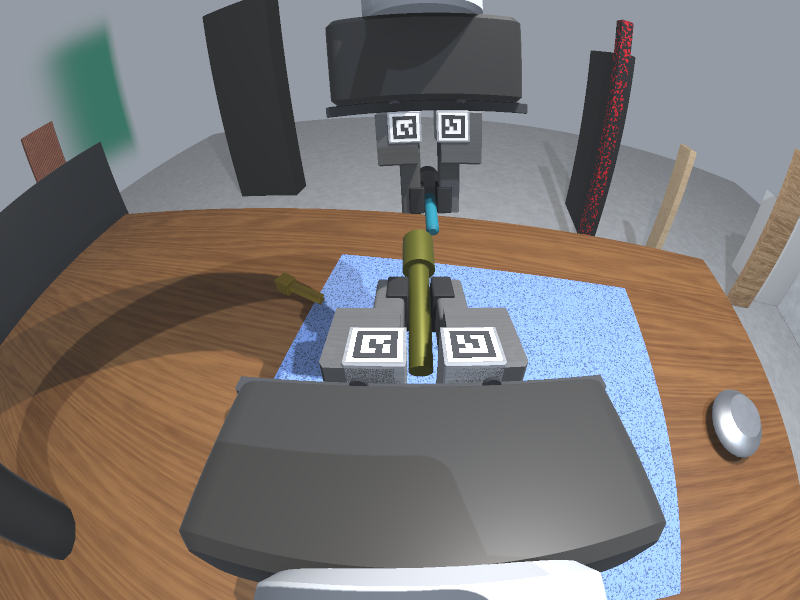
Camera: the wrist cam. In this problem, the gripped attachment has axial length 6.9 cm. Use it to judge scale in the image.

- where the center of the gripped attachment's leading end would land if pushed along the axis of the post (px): (417, 229)
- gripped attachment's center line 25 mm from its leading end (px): (418, 278)

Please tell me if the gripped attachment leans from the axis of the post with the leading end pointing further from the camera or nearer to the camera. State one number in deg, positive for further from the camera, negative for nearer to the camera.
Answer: -6
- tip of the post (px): (432, 231)
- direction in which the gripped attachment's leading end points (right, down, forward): [0.02, -0.79, 0.61]
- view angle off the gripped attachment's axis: 42°

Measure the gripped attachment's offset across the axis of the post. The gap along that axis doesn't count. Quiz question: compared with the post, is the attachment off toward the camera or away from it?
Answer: Toward it
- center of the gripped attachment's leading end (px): (417, 240)

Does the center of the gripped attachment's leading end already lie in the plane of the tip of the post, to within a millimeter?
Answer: no
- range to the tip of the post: 17.1 cm

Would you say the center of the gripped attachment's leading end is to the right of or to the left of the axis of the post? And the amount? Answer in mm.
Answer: 7.8 mm left

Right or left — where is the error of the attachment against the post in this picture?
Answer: Left
